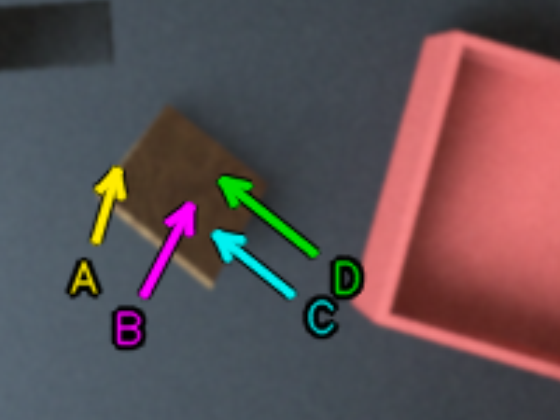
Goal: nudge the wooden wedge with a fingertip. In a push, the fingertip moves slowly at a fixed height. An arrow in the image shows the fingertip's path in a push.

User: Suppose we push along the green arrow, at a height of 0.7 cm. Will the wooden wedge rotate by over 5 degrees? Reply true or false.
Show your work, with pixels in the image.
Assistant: The push goes from (313, 252) to (223, 180).
In the image, it goes mostly left.
The center of mass is at (176, 201).
The push's line passes above the center of mass.
Pushing left, above the center of mass, turns it counterclockwise.
Answer: true
